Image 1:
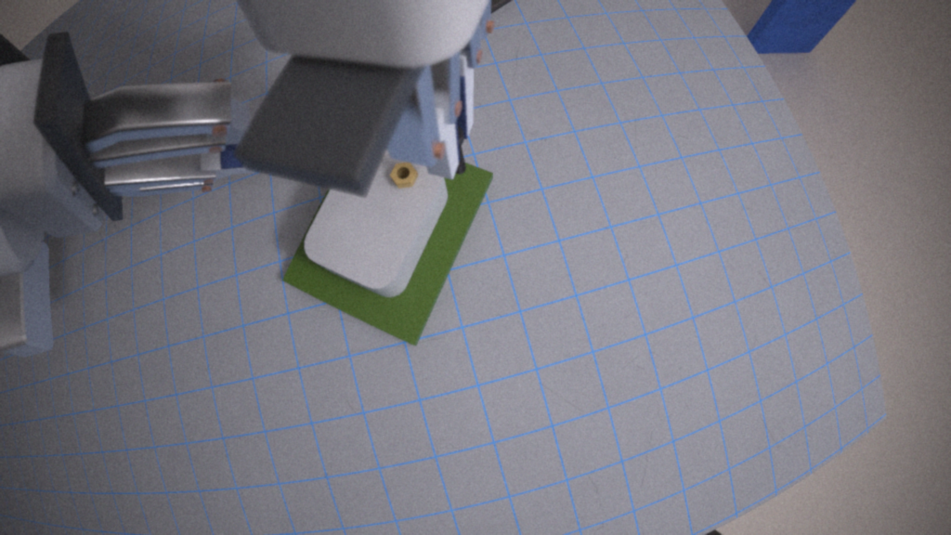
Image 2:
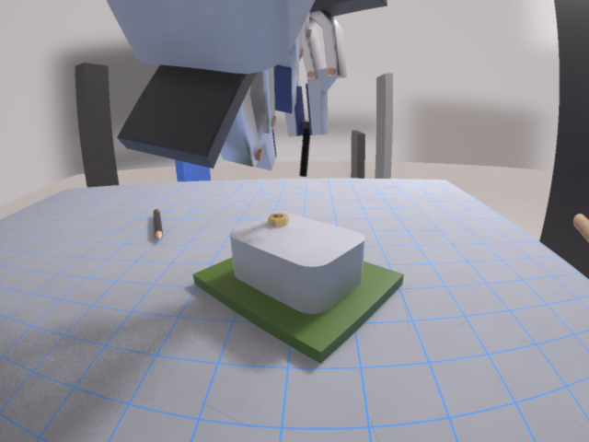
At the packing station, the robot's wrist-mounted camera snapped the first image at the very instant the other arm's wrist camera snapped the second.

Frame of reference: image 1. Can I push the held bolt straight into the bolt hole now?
No. Tilt the held bolt's top 3 degrees right and 6 degrees to the far side, pivoting on its tip. Move the held bolt 26.2 mm left and 16.7 mm to the far side. Then slide it straight in.
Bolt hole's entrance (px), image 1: (403, 173)
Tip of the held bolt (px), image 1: (459, 168)
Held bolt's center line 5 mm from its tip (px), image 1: (458, 164)
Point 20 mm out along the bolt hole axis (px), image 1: (395, 155)
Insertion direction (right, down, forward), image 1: [0.02, 0.21, 0.98]
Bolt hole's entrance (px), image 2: (278, 216)
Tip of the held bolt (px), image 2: (303, 175)
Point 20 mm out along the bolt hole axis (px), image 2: (276, 186)
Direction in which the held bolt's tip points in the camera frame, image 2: [-0.08, 0.92, 0.39]
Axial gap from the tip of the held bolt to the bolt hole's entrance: 21.0 mm
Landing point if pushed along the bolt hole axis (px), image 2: (303, 203)
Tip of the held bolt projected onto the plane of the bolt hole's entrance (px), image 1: (462, 186)
